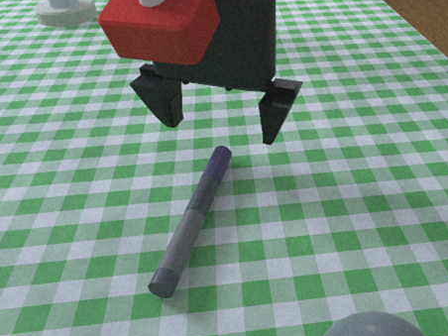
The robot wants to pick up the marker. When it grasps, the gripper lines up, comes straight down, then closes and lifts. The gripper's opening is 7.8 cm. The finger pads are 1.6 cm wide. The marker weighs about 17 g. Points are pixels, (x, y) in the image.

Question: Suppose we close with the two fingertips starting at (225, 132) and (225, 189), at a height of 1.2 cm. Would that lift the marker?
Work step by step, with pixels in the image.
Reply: Way in: clear.
The fingers overlap it by 0.4 cm from their tips.
They meet a corner or a slope.
That's too steep for friction to hold.
Answer: No.
